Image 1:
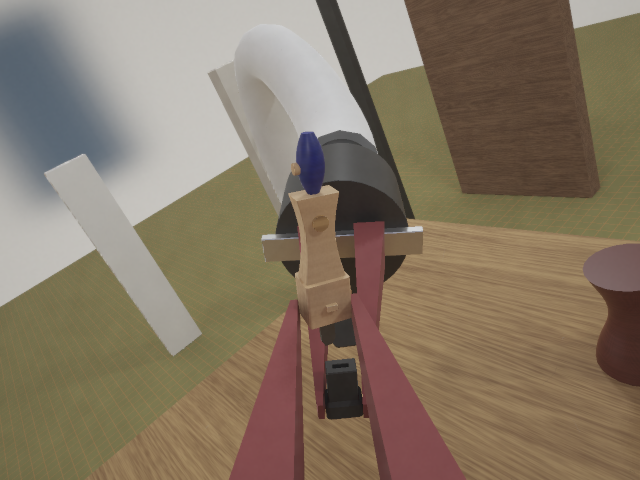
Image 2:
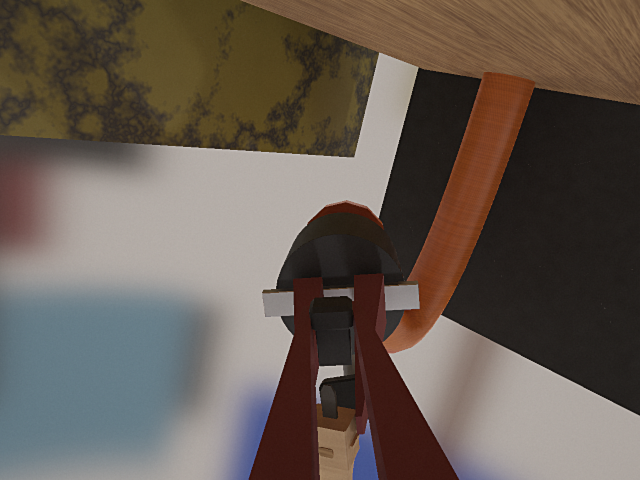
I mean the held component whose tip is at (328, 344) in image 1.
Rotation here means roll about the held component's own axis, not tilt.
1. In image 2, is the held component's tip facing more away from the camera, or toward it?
Toward

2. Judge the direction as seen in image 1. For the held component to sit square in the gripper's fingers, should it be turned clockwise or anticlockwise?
Clockwise
